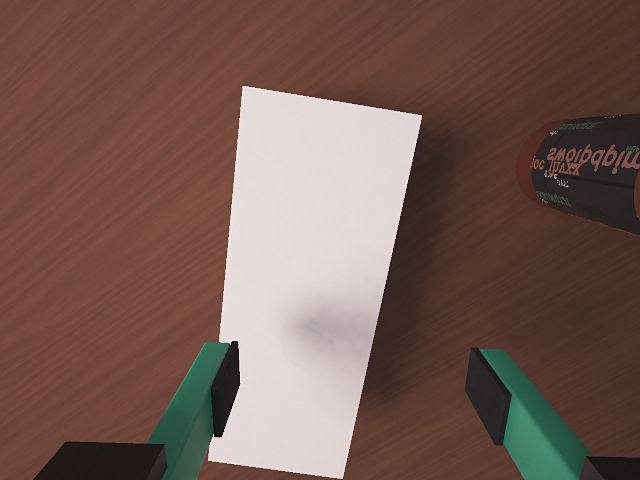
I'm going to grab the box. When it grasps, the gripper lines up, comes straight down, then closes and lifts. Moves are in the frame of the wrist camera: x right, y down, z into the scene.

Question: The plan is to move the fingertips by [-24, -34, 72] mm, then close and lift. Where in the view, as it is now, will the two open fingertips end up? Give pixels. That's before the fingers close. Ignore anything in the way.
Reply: [222, 247] and [360, 250]

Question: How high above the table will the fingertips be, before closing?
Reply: 18 mm

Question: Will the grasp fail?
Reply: Yes.
